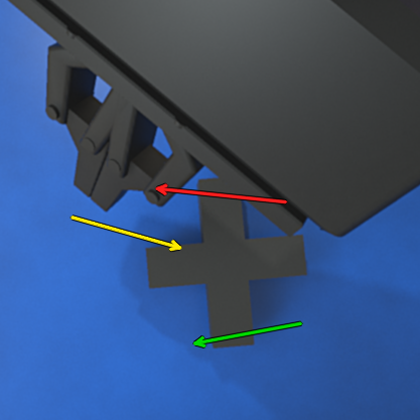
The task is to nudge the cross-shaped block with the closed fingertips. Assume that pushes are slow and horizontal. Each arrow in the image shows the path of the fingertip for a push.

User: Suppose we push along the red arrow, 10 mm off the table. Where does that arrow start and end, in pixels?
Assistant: From (285, 202) to (157, 188)

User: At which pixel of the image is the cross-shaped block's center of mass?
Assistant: (224, 260)

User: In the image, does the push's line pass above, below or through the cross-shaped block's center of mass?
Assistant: Above it

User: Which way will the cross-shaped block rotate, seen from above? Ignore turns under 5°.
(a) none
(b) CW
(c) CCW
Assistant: c
